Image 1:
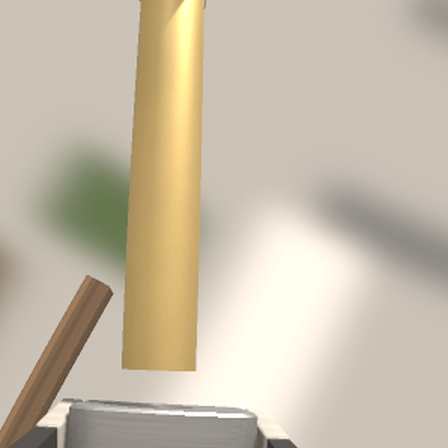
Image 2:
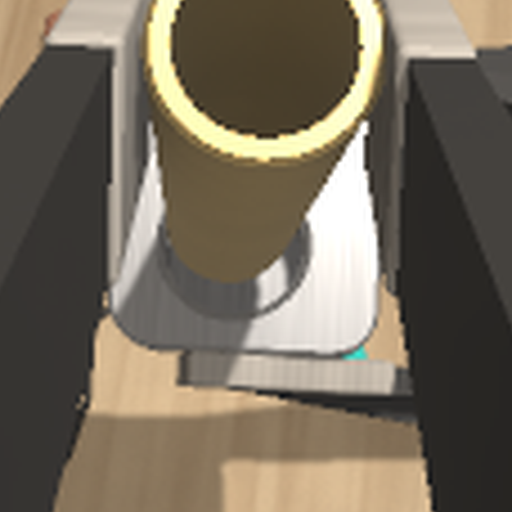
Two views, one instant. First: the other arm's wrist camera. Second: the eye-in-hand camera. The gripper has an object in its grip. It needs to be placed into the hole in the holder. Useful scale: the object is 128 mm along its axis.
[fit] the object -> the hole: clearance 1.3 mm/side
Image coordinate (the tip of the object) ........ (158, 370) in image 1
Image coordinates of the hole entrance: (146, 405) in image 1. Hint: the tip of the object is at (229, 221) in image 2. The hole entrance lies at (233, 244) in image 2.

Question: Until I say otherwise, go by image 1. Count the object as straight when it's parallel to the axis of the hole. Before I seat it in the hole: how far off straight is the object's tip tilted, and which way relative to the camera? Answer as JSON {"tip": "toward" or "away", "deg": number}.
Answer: {"tip": "away", "deg": 2}
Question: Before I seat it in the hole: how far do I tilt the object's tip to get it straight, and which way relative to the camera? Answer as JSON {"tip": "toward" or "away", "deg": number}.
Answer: {"tip": "toward", "deg": 2}
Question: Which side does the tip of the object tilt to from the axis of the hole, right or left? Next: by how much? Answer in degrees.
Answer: 1° right
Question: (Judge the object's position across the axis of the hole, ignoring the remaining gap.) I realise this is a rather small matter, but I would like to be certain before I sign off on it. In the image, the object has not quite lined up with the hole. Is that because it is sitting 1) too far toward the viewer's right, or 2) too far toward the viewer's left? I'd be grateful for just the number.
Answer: 1
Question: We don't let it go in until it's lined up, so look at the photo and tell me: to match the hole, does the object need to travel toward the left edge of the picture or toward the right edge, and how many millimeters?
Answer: Toward the left edge, 2.5 mm
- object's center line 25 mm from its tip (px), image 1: (162, 267)
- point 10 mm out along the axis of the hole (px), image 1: (148, 363)
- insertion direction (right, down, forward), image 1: [-0.05, 0.99, -0.11]
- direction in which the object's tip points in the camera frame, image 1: [-0.03, 1.00, -0.08]
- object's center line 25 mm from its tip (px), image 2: (233, 202)
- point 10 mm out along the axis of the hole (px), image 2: (233, 237)
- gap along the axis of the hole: 8.6 mm
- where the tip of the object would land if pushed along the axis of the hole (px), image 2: (229, 228)
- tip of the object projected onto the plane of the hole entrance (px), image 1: (156, 405)
